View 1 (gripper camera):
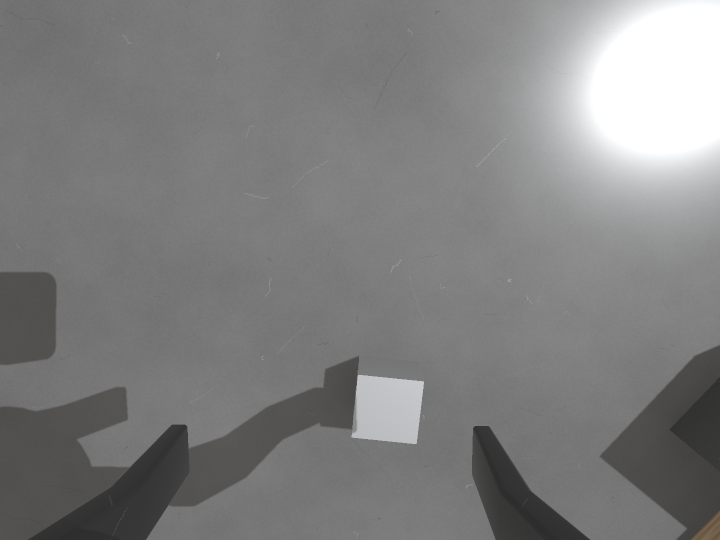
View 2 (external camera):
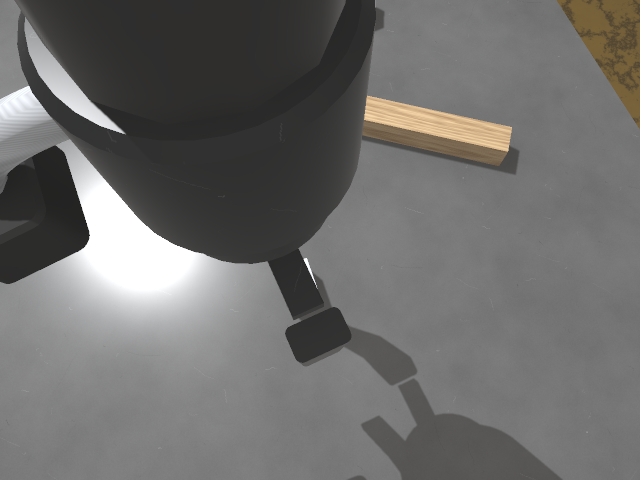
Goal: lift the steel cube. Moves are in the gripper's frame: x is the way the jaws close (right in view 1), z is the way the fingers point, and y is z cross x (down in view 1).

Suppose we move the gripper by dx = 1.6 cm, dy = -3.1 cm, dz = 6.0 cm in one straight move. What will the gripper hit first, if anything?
Nothing

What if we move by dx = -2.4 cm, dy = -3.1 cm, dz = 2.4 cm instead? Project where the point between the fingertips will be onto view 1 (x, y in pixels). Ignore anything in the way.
(247, 305)

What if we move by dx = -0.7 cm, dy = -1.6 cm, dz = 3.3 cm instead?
(313, 349)
